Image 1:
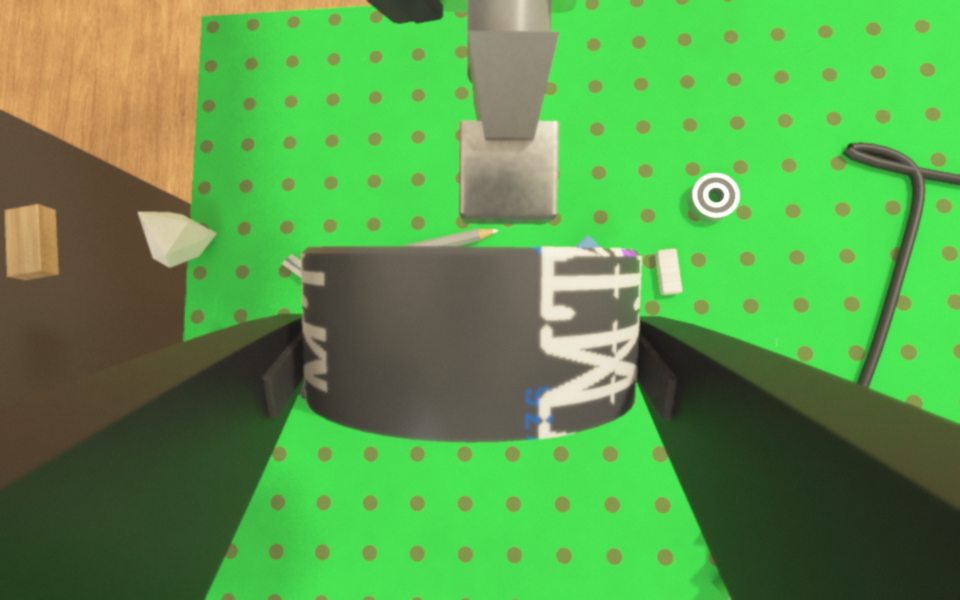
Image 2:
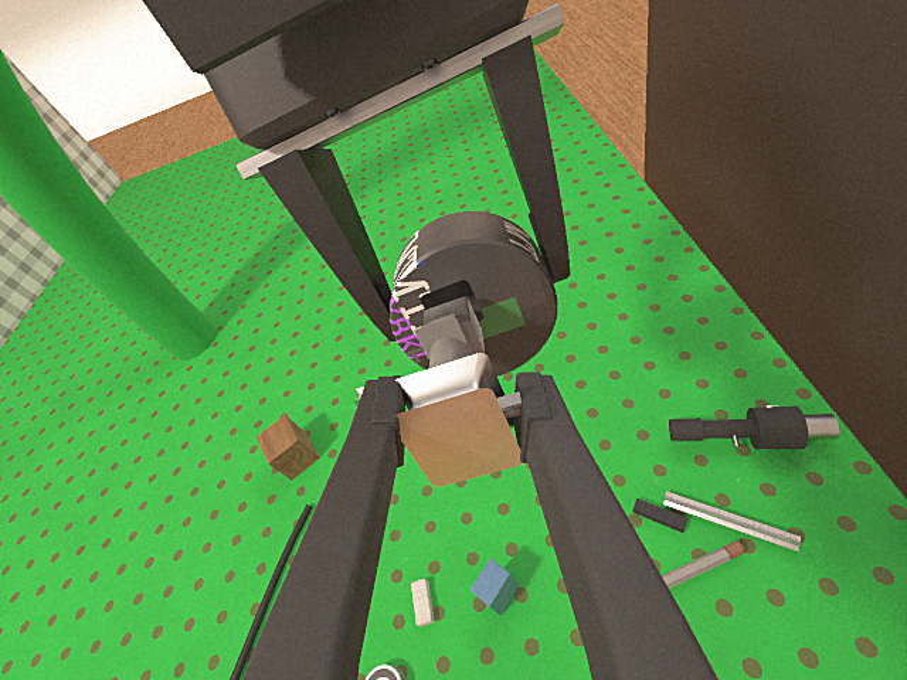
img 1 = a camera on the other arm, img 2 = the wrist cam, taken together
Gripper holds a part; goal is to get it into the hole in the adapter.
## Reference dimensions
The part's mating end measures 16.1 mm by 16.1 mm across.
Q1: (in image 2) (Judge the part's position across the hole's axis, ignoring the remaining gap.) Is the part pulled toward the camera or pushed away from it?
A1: pushed
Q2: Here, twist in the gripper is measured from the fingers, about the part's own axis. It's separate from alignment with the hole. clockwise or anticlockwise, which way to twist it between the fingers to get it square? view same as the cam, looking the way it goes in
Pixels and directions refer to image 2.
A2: clockwise
